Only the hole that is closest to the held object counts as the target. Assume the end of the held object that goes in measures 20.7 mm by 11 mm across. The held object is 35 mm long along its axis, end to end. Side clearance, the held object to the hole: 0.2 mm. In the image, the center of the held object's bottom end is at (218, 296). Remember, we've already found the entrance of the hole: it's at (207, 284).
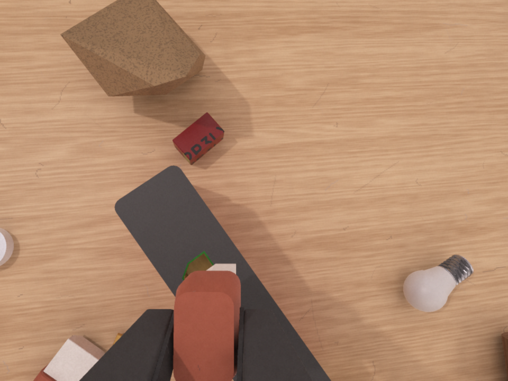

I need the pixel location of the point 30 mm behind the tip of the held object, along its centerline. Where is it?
(206, 330)
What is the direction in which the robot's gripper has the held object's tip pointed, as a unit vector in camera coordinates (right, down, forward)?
[0.00, 0.05, 1.00]
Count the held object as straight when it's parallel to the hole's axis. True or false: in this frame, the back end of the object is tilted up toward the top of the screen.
False
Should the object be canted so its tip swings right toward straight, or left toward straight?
Left
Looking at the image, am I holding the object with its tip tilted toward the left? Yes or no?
No
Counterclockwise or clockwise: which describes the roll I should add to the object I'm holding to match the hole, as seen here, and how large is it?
Counterclockwise, 36°.
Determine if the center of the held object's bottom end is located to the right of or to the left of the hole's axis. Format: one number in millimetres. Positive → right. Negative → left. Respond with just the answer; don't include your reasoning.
3.6
